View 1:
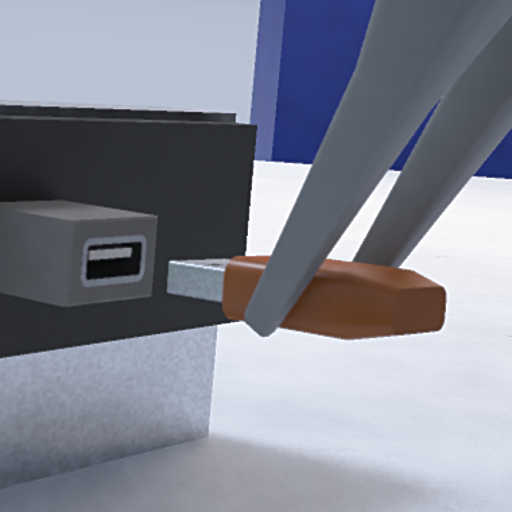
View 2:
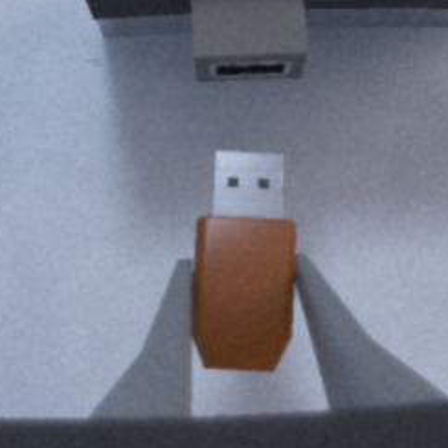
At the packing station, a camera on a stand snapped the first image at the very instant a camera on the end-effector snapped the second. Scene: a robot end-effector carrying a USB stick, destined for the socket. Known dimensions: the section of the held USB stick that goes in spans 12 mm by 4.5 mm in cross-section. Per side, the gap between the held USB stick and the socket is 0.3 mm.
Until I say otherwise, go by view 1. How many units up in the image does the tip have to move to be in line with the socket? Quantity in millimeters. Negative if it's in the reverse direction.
0
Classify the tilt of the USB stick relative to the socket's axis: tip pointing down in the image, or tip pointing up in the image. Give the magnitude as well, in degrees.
down, 2°
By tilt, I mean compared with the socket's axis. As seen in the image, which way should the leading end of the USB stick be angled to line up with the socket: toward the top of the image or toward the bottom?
top
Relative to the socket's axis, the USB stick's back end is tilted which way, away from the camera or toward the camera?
toward
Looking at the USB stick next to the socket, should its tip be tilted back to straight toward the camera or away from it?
Its tip should be tilted back toward the camera.
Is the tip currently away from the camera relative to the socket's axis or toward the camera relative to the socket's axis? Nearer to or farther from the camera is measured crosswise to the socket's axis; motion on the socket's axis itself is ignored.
toward
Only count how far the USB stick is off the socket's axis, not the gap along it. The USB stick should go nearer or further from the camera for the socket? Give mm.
Further, 1 mm.
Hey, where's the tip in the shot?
(195, 275)
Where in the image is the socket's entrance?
(114, 260)
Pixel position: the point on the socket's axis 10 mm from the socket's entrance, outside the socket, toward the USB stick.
(166, 270)
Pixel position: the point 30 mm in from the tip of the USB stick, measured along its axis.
(370, 302)
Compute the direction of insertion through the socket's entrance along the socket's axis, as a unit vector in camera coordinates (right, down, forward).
[-0.77, -0.14, 0.62]
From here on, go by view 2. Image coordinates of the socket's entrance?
(250, 69)
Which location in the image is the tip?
(248, 154)
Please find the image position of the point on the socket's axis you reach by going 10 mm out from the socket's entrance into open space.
(253, 121)
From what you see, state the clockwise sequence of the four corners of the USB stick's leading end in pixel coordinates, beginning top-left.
(214, 149), (284, 152), (281, 160), (214, 156)
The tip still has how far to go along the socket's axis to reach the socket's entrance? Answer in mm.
16 mm
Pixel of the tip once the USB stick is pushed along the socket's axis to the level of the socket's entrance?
(243, 68)
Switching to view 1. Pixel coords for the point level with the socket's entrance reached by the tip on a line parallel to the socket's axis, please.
(109, 258)
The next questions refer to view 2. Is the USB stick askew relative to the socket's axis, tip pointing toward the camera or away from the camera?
away
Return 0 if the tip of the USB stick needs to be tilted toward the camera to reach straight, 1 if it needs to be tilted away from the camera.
0
